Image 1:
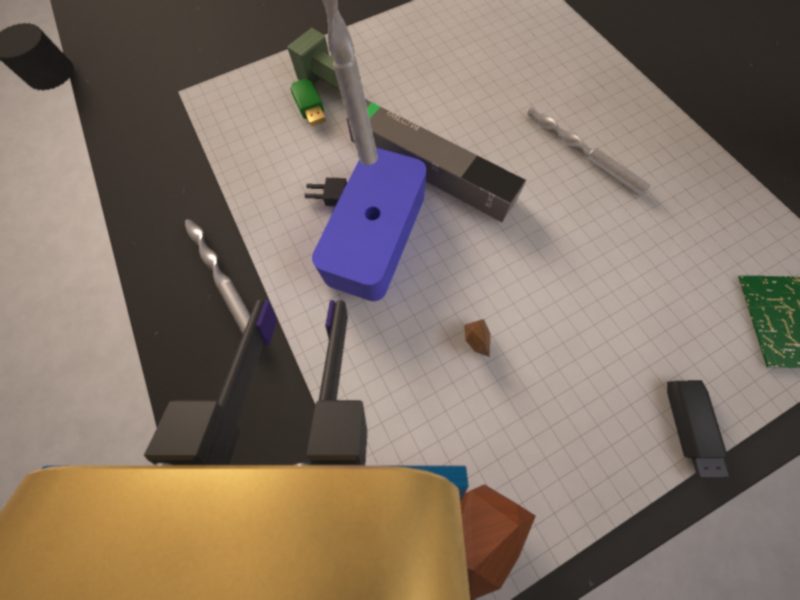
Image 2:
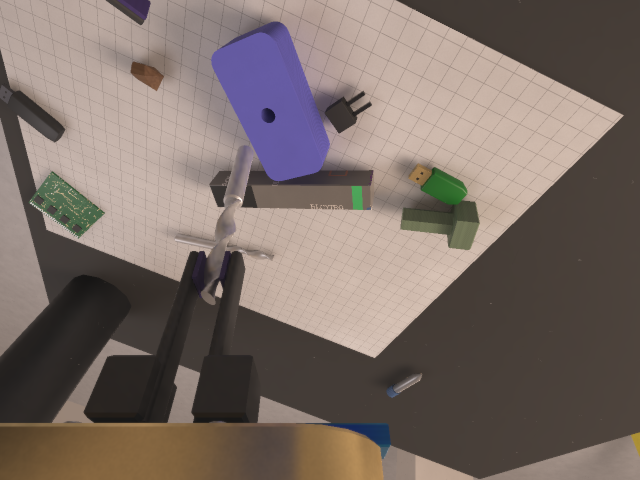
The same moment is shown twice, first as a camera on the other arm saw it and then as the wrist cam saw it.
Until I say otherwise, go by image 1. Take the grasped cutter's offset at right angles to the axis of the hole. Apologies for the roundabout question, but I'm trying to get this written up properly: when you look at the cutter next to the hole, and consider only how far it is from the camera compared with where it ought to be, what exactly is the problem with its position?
It's too far from the camera

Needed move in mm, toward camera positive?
2.0 mm

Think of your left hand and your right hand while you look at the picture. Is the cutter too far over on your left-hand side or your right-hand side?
It's too far over on the right-hand side.

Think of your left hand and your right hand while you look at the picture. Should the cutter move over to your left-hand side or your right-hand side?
It should move over to the left-hand side.

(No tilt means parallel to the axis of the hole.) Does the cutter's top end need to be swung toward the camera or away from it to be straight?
The top end needs to be swung toward the camera.

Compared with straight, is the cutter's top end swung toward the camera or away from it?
The top end is swung away from the camera.

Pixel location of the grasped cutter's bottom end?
[369, 160]

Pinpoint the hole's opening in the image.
[372, 213]

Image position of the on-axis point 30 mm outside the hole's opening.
[366, 180]

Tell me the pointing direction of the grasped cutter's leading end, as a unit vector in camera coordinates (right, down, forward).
[0.13, 0.49, 0.86]

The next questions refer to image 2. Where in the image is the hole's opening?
[267, 115]

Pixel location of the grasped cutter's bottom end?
[245, 151]

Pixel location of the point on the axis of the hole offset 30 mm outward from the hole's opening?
[252, 136]

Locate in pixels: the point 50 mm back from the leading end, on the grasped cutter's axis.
[230, 210]

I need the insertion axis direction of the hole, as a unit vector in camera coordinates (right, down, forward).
[0.20, -0.67, 0.72]

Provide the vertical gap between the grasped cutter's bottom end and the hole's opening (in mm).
41.6 mm

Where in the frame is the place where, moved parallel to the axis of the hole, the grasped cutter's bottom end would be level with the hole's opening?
[268, 120]

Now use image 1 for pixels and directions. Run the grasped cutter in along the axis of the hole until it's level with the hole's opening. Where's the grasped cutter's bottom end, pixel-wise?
[376, 209]
